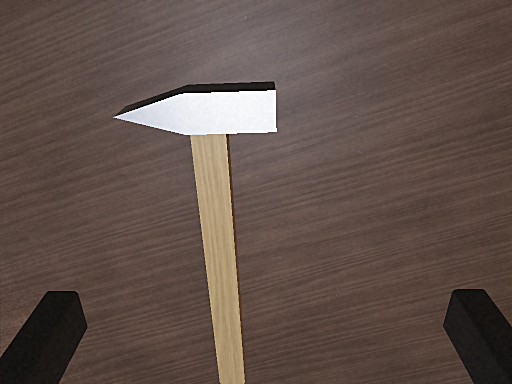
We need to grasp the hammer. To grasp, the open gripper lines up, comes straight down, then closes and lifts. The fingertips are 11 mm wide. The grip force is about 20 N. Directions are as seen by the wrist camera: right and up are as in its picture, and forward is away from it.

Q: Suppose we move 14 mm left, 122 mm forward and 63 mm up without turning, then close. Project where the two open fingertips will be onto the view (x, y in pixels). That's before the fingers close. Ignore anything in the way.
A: (151, 136) and (317, 134)

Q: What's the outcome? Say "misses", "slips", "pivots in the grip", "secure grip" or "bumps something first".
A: secure grip

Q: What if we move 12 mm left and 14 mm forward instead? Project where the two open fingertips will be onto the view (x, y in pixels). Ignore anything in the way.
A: (63, 295) and (383, 294)

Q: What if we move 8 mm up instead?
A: (83, 279) and (446, 278)

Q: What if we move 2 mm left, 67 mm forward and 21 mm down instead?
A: (146, 310) and (366, 310)

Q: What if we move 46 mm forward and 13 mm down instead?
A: (136, 308) and (387, 307)

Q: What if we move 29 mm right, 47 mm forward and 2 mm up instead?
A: (213, 268) and (463, 267)

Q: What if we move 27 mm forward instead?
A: (119, 285) and (406, 283)
